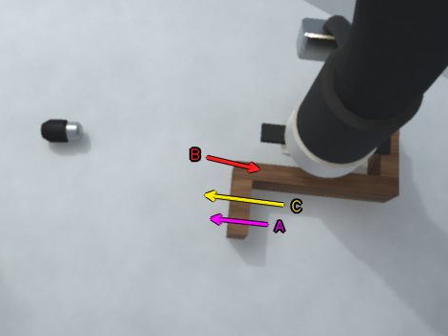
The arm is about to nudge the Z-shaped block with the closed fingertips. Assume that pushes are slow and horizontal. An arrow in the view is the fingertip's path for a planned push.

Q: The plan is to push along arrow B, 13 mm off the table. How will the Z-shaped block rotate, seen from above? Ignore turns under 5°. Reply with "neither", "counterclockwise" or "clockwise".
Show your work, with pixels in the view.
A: The push goes from [207, 157] to [257, 169].
In the view, it goes mostly right.
The center of mass is at [311, 182].
The push's line passes through the center of mass.
Pushing right, through the center of mass, slides it with almost no turn.
Answer: neither
